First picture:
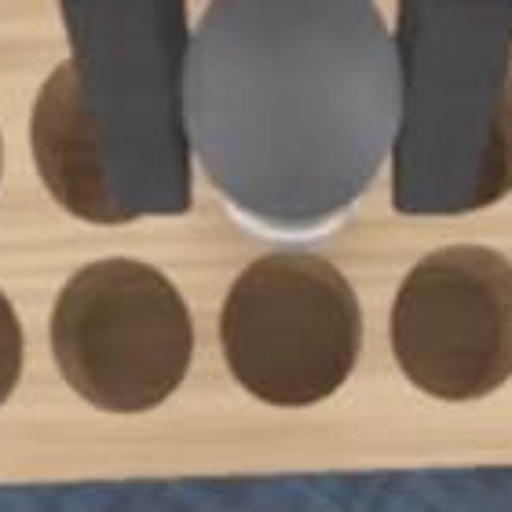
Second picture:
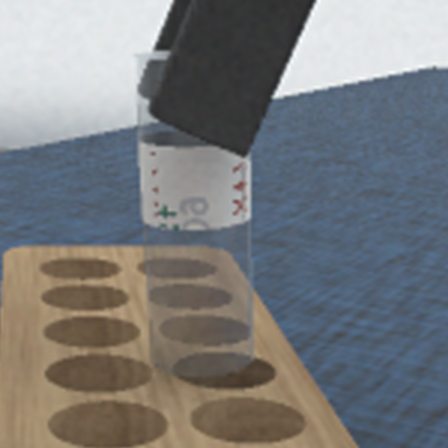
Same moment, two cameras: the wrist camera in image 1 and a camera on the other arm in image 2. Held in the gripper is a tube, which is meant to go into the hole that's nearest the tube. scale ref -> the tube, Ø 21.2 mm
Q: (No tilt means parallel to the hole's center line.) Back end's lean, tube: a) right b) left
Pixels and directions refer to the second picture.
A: b
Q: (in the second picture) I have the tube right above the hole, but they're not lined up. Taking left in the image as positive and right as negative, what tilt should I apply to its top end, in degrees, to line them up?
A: -4°
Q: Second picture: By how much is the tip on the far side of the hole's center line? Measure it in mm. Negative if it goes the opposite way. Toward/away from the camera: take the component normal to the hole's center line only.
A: -2
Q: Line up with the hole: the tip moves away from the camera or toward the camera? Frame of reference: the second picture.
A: away
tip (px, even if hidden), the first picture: (291, 168)
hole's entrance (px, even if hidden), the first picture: (285, 132)
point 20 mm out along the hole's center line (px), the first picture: (285, 97)
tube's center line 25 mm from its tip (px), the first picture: (291, 145)
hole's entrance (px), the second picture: (224, 370)
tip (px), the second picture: (202, 362)
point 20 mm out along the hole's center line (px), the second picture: (228, 277)
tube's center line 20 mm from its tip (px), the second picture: (198, 268)
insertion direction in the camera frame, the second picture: [-0.06, 0.93, 0.38]
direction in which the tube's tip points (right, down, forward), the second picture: [0.01, 0.93, 0.38]
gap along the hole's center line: 2 mm
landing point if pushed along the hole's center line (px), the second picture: (201, 371)
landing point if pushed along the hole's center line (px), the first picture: (291, 171)
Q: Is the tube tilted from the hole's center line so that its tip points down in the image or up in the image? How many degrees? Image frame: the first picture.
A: up, 4°
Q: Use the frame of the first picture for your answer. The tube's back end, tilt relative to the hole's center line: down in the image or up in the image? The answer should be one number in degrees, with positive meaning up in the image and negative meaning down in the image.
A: -4
